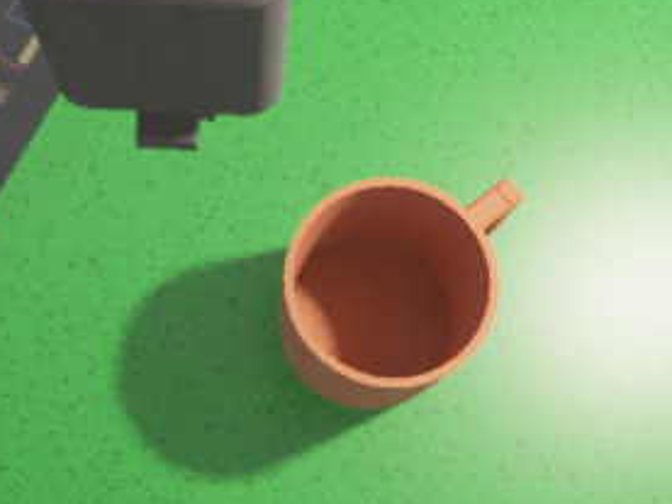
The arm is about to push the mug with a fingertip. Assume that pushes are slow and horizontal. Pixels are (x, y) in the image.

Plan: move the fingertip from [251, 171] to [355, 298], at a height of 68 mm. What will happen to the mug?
It slides, and turns counterclockwise by about 25° (seen from above).

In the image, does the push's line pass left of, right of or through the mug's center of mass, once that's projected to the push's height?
Left of it
